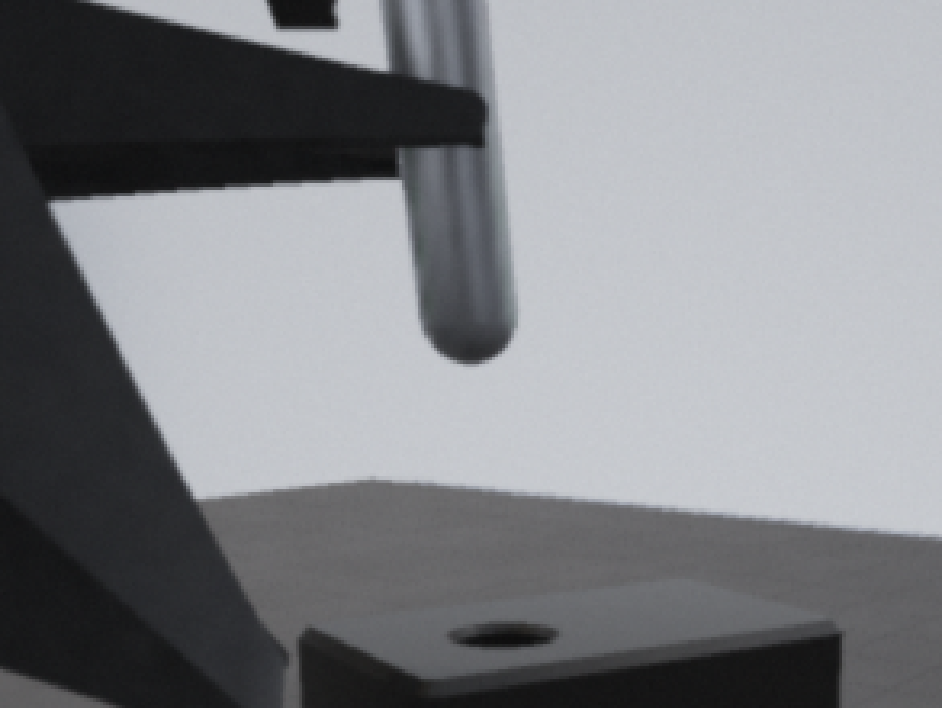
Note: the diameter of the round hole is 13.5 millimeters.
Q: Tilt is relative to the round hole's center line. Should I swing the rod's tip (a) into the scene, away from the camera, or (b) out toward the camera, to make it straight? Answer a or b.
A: b
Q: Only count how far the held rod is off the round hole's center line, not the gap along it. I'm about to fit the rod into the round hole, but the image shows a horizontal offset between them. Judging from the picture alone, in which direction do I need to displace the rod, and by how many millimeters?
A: Right, 3 mm.
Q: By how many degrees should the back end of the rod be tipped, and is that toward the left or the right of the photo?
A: 5°, toward the right.
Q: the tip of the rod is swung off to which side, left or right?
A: right
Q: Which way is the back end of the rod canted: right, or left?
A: It's canted left.
